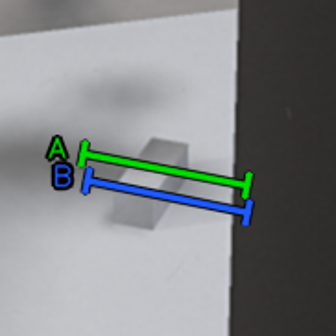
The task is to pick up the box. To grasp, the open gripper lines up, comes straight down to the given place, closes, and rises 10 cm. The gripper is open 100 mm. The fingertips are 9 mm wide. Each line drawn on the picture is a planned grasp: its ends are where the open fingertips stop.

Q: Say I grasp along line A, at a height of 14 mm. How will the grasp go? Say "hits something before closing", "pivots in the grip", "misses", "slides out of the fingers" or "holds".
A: holds
